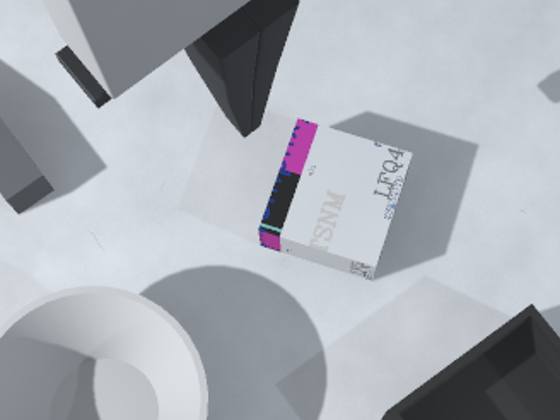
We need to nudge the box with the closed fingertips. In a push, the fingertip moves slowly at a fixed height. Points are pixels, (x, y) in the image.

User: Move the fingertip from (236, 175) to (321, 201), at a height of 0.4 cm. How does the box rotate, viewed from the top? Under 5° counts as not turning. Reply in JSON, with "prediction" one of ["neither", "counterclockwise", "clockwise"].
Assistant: {"prediction": "neither"}
